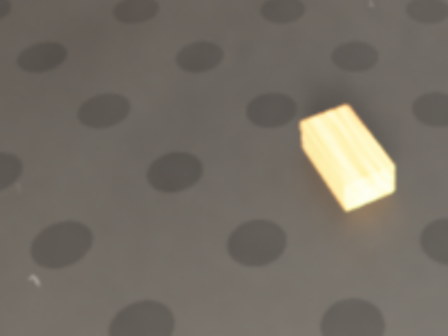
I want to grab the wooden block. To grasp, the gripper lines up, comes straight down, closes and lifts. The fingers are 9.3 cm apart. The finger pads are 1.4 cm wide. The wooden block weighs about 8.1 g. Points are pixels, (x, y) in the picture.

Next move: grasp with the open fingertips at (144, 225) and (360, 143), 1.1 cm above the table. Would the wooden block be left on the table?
Yes.
